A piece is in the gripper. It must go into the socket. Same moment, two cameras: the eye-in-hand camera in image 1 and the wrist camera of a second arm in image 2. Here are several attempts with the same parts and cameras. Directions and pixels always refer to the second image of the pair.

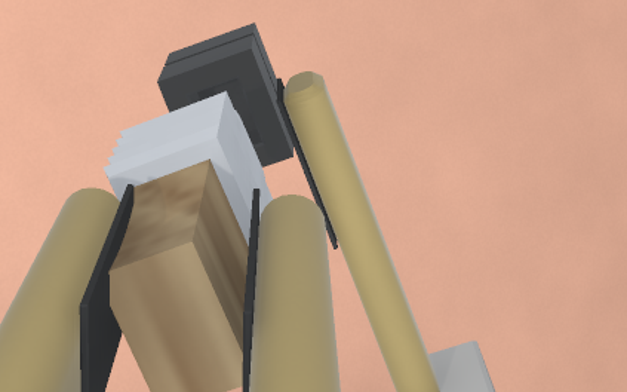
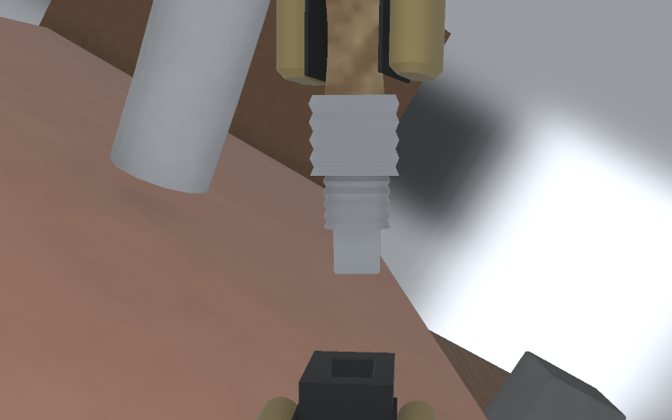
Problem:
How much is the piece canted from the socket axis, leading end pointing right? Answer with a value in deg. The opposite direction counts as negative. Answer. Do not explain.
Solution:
+1.2
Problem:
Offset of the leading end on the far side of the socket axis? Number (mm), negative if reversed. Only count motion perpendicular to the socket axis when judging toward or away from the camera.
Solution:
+3.9
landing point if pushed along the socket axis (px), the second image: (357, 361)
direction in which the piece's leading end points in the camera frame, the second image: [0.00, 0.99, 0.17]
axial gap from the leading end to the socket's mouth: 22.3 mm

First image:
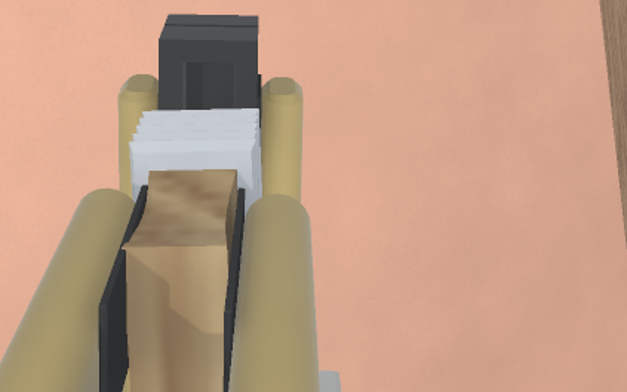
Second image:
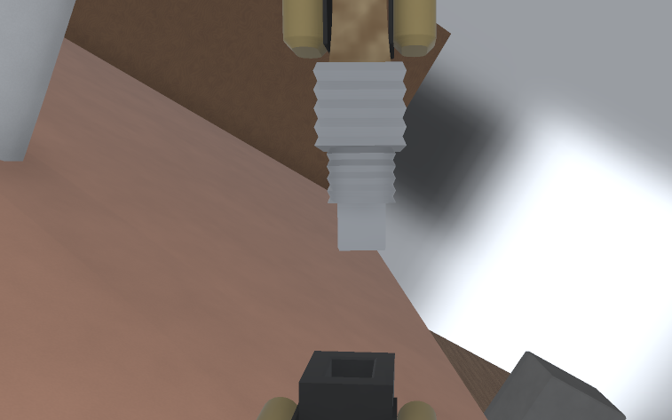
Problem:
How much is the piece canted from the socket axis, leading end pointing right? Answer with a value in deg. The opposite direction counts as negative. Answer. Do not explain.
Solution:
+1.2
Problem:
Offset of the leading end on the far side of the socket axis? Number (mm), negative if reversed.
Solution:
-0.4
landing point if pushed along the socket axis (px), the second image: (360, 367)
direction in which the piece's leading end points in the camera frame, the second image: [0.01, 0.99, 0.13]
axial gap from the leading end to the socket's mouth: 27.7 mm

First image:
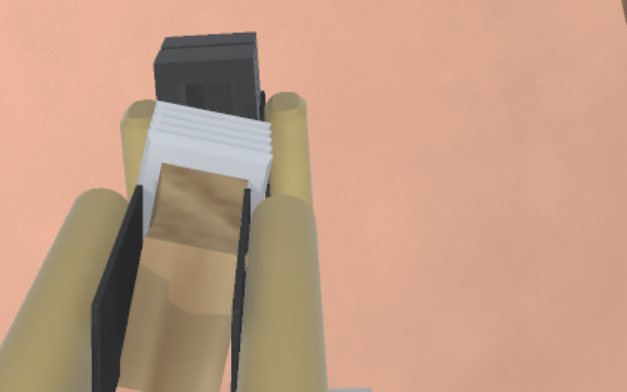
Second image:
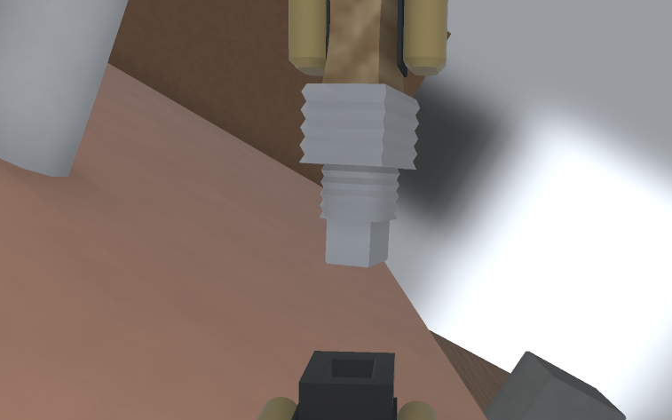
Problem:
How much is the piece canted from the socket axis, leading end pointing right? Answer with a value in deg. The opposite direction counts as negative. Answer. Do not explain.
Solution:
-2.0
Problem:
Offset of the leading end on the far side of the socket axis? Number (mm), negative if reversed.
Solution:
+2.4
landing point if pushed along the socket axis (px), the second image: (356, 363)
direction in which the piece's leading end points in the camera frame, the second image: [-0.05, 0.99, 0.14]
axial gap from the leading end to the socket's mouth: 24.0 mm

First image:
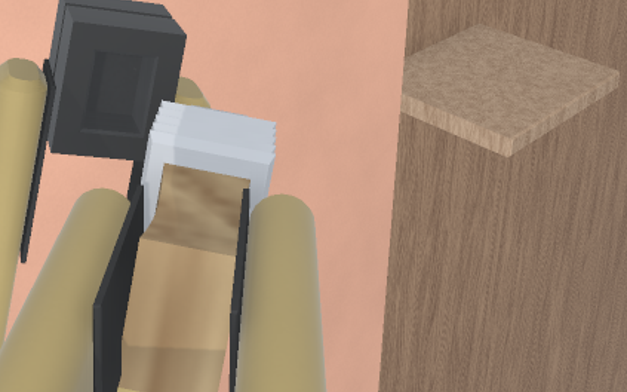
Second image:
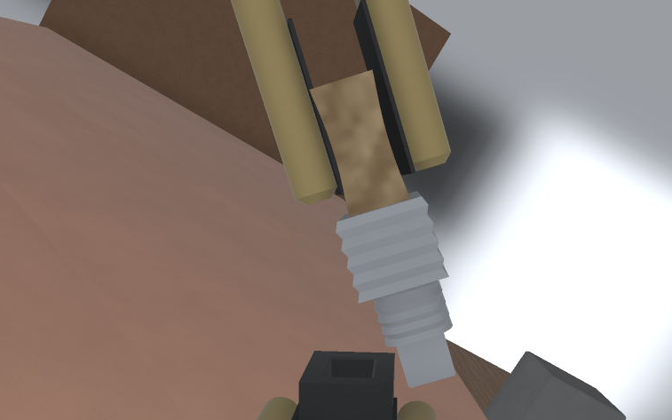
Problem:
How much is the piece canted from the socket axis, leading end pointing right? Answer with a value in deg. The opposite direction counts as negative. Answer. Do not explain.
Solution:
+17.8
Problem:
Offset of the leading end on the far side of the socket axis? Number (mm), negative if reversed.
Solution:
-7.5
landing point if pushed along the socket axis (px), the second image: (430, 378)
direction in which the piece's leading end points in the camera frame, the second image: [0.29, 0.95, 0.14]
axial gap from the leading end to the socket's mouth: 1.7 mm

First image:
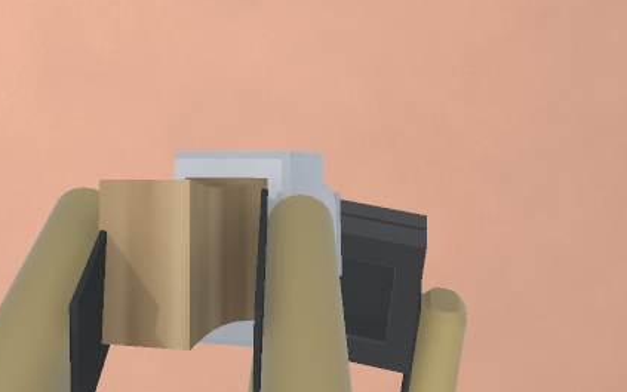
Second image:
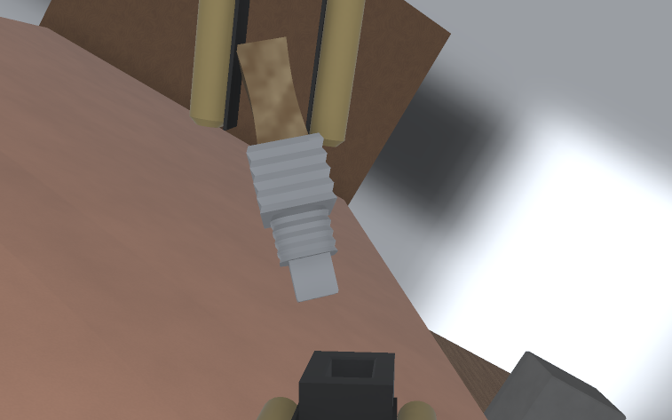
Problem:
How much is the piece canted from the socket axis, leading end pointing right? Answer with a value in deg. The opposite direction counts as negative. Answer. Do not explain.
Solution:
+13.2
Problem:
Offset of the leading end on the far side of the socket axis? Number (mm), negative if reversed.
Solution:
+15.8
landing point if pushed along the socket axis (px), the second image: (317, 347)
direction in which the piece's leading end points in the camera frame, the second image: [0.23, 0.97, -0.04]
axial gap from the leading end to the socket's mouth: 12.9 mm

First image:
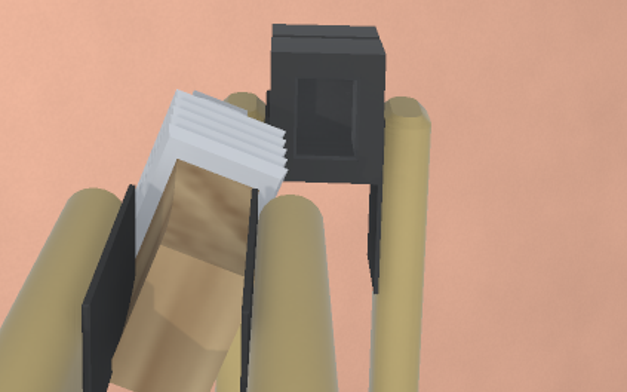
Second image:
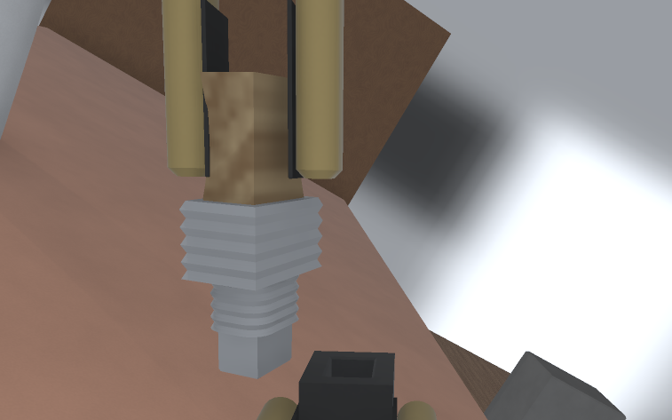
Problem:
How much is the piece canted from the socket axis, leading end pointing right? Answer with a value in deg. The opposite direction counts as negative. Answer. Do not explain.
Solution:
-0.8
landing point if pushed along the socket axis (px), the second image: (256, 368)
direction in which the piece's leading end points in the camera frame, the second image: [-0.04, 0.98, 0.21]
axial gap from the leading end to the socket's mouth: 0.6 mm
